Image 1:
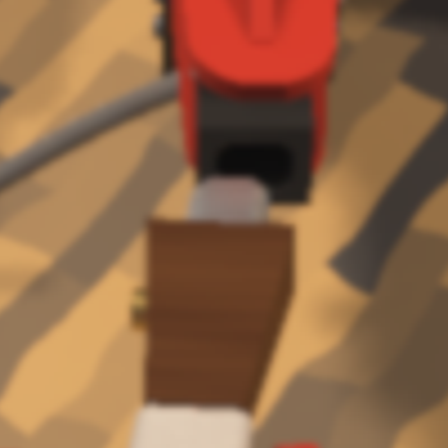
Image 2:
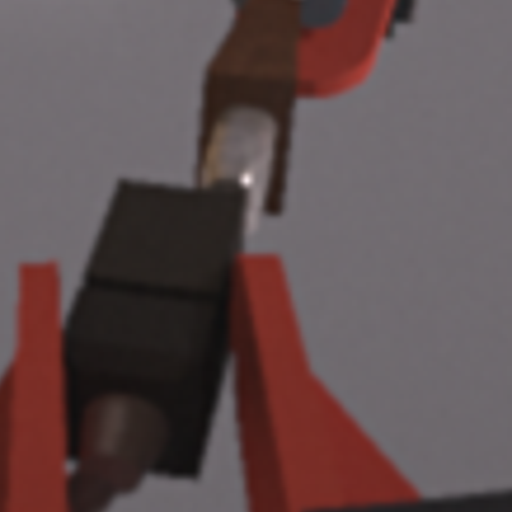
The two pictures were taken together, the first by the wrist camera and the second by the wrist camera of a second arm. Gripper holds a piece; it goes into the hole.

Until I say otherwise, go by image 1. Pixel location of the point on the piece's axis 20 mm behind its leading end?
[215, 291]

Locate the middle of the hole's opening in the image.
[254, 167]

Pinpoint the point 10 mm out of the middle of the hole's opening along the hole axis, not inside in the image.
[257, 208]

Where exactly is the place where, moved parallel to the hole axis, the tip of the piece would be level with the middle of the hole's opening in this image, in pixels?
[229, 149]

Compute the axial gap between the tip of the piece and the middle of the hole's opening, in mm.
11.0

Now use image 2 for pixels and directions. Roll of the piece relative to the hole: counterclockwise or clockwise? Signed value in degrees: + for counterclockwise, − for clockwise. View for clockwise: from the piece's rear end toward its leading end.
+2

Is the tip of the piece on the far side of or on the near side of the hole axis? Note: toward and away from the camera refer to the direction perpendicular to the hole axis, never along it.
Far side

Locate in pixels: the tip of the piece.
[227, 209]

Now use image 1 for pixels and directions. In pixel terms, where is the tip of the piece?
[231, 194]

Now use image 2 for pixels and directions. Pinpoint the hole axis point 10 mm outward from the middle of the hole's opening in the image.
[200, 186]

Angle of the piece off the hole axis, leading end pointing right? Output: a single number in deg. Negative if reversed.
0

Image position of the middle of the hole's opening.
[181, 249]

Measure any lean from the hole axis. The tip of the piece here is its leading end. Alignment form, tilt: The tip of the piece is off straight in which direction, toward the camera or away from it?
The tip is off straight by 6° toward the camera.

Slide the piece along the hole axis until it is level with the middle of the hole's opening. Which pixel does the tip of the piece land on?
[208, 278]

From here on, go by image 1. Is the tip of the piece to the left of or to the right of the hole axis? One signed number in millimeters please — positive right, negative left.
-3.1
